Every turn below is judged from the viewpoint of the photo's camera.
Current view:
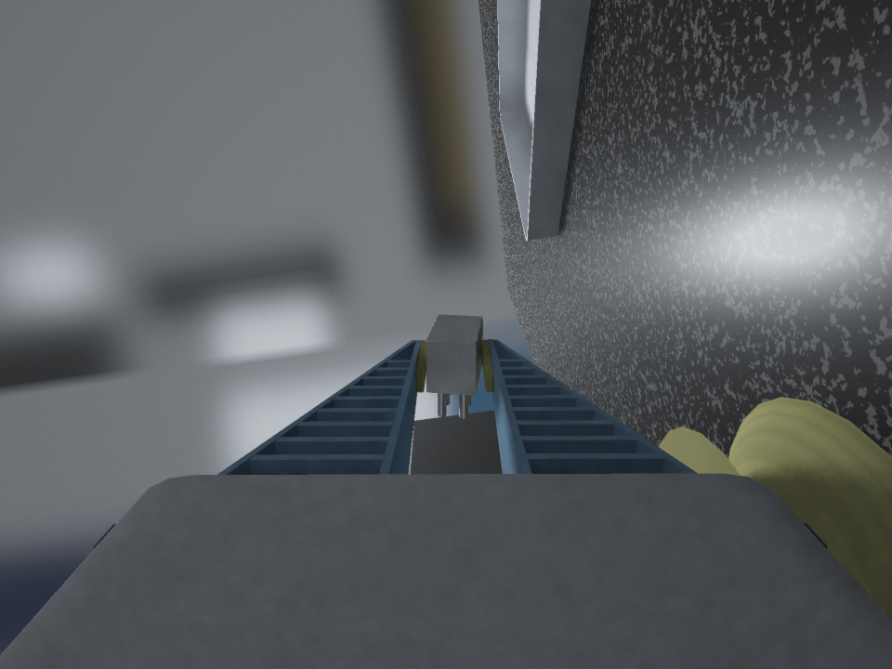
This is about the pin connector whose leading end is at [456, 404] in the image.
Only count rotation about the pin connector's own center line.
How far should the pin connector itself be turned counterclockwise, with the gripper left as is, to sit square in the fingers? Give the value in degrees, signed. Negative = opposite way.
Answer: 8
